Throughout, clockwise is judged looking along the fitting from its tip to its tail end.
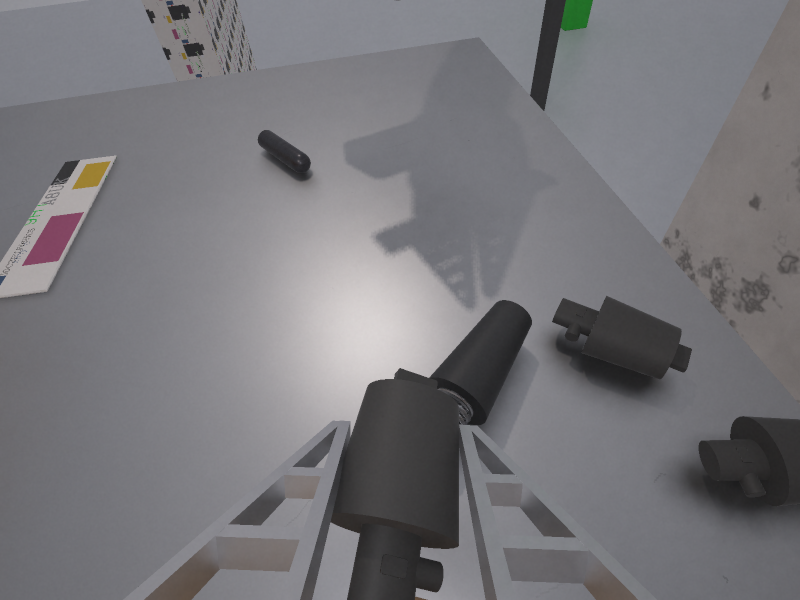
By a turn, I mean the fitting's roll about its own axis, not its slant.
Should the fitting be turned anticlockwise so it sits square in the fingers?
no
